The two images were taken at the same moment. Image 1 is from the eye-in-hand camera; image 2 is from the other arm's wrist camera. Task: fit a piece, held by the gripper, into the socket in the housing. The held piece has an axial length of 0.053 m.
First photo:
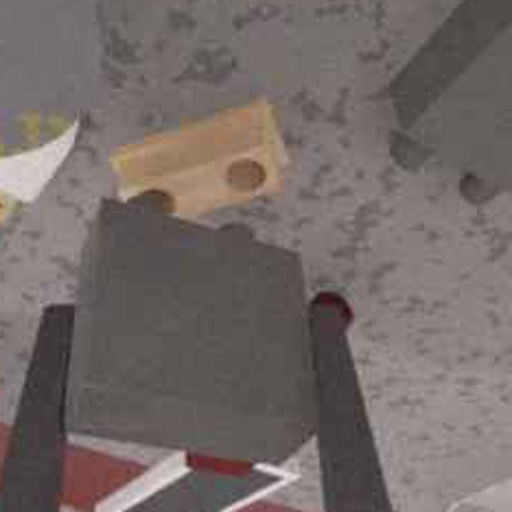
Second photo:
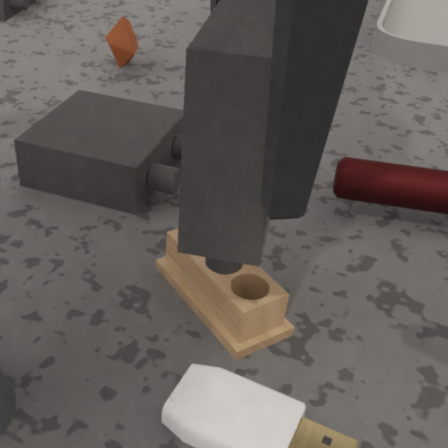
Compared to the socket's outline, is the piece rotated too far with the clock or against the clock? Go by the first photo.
with

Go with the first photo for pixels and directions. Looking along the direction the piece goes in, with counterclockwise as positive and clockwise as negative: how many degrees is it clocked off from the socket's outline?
-44°

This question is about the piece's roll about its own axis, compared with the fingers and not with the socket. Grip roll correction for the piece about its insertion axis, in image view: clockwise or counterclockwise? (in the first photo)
counterclockwise

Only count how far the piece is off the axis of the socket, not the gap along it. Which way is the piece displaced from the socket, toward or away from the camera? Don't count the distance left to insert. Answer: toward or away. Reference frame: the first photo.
away

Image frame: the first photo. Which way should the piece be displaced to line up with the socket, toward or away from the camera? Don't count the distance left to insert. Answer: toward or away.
toward

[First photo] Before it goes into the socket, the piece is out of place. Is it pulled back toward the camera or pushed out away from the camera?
Pushed out

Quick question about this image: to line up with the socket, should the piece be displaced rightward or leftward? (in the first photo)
It should be displaced rightward.

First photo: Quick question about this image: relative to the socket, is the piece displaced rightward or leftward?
It's displaced leftward.

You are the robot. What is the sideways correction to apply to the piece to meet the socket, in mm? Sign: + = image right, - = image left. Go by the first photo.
+2.2 mm
